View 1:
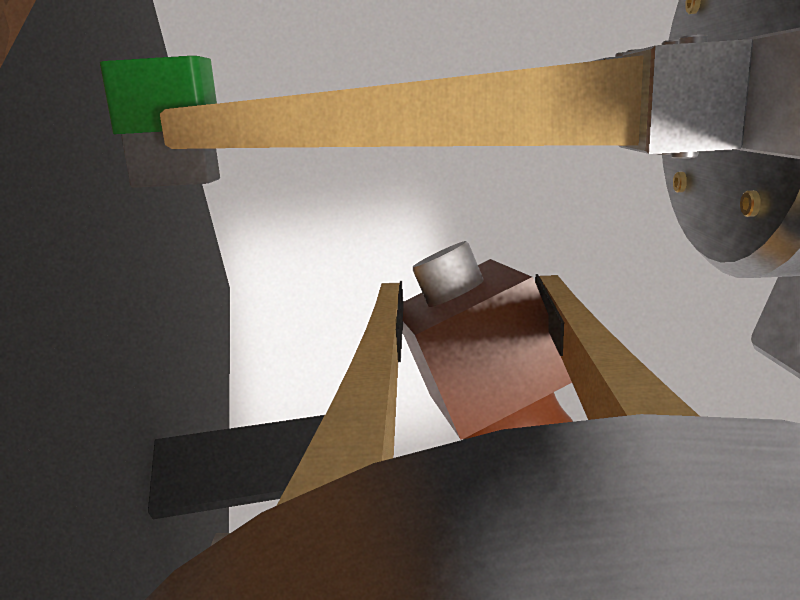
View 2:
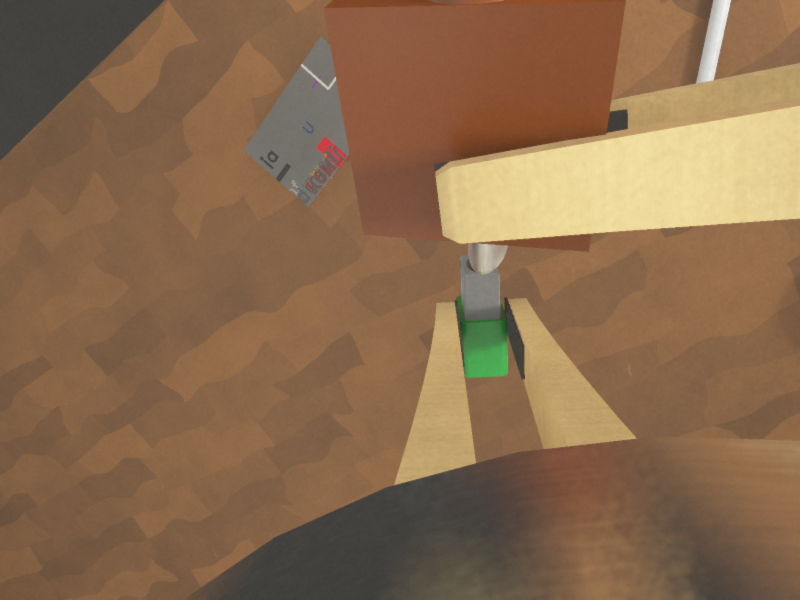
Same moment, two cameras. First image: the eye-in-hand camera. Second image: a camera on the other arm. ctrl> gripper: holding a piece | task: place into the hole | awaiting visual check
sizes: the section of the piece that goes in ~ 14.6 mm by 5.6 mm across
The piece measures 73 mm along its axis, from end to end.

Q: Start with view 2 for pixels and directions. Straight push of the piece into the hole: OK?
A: No. Swing the piece's back end 20° to the far side, pivoting on its tip. Turn it 14° counterclockwise, as seen from its back end. Shift the piece 2.0 mm left and 57.7 mm to the far side. Then push it straight in.
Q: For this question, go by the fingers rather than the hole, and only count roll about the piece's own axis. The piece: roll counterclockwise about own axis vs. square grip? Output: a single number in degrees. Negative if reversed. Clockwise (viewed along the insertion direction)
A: -14
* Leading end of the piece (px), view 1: (439, 253)
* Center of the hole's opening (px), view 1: (176, 183)
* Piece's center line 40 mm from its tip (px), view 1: (501, 398)
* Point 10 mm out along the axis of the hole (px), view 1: (183, 227)
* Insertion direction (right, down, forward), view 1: [-0.06, -0.95, -0.30]
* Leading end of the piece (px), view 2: (489, 246)
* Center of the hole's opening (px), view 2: (478, 263)
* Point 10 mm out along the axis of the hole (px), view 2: (477, 223)
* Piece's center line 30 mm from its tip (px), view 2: (489, 34)
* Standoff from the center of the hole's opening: 19.4 mm
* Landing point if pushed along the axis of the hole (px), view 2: (492, 365)
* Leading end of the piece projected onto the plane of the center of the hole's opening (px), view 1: (436, 168)
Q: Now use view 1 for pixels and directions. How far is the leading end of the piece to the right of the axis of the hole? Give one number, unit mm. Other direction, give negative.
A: 57.1
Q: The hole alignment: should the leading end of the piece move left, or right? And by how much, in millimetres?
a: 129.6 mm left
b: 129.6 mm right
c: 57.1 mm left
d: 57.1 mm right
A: c
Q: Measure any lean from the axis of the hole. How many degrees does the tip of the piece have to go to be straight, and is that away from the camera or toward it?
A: 3°, toward the camera
